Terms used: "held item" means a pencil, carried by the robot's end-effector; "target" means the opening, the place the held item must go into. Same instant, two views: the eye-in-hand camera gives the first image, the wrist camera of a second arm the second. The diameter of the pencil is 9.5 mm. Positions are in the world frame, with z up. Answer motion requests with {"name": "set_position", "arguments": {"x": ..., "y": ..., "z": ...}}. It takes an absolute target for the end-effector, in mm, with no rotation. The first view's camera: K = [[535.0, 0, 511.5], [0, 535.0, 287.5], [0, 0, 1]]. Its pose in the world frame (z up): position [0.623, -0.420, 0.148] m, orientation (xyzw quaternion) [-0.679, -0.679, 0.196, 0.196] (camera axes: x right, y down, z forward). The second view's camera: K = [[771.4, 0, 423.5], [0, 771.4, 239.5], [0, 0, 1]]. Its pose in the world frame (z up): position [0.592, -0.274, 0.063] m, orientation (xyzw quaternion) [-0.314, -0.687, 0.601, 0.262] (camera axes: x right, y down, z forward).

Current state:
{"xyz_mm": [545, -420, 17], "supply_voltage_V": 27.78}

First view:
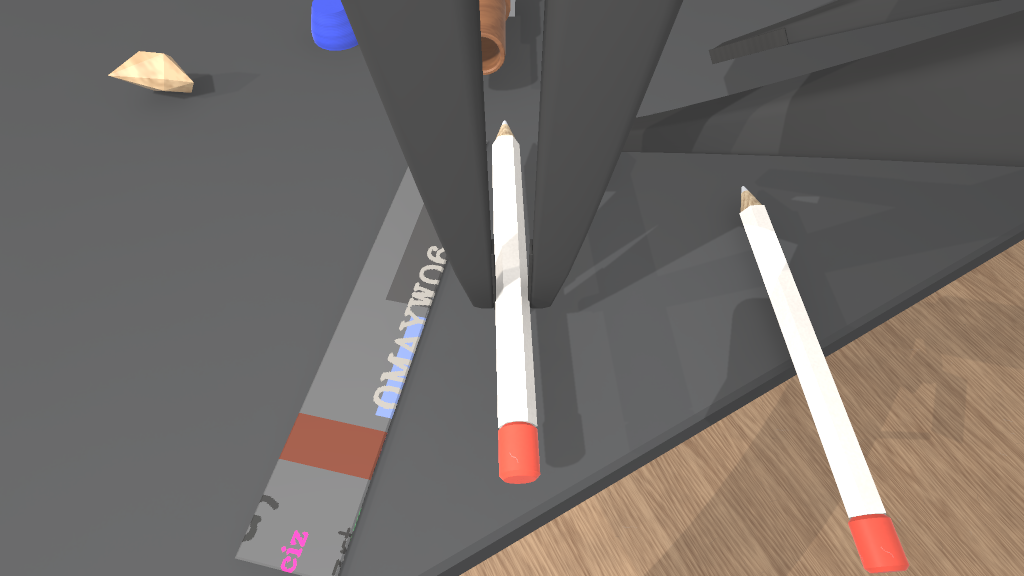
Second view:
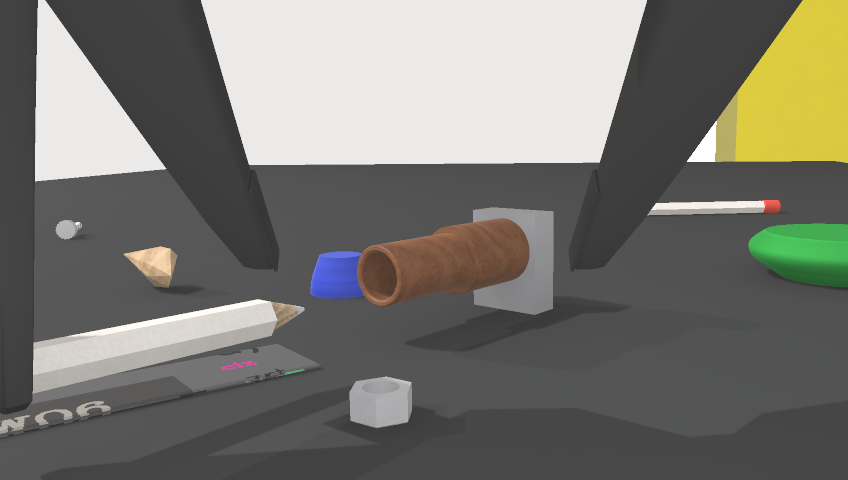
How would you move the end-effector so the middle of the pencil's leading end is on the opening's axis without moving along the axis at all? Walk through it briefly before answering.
Now at [545, -420, 17]
Move by [0, -9, 2]
x: 545 + 0 = 545
y: -420 - 9 = -429
z: 17 + 2 = 19
Answer: {"name": "set_position", "arguments": {"x": 545, "y": -429, "z": 19}}

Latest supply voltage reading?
27.78 V
